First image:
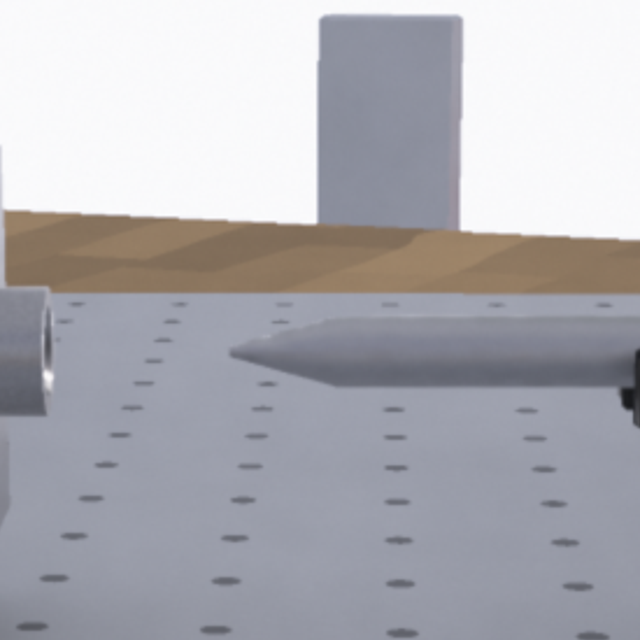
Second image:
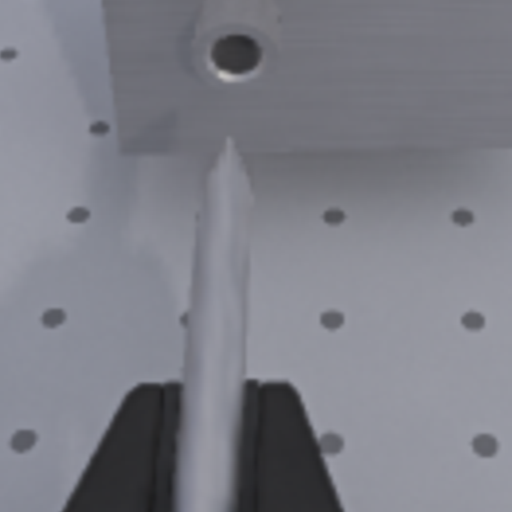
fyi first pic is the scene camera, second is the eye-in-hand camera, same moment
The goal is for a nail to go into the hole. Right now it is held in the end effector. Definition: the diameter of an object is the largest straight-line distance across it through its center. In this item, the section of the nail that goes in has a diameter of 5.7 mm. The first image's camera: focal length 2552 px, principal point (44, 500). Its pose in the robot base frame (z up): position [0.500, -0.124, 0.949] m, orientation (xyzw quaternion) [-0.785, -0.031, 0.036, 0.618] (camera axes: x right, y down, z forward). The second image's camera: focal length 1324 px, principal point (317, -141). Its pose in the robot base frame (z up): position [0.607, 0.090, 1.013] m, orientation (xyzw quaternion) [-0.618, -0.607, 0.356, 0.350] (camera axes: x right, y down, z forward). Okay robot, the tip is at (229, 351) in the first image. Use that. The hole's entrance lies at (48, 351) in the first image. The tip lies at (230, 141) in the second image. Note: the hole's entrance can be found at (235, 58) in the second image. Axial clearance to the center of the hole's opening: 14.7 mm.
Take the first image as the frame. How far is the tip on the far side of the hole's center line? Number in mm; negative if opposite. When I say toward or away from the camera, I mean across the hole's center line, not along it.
0
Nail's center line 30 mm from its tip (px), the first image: (607, 351)
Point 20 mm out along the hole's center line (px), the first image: (295, 351)
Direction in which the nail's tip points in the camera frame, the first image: [-1.00, 0.00, 0.10]
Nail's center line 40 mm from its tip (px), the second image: (207, 465)
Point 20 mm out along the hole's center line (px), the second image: (227, 175)
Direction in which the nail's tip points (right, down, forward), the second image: [-0.01, -0.50, 0.87]
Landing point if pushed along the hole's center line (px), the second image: (236, 58)
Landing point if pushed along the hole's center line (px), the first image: (48, 351)

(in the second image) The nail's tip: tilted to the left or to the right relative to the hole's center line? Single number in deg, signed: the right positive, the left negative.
0
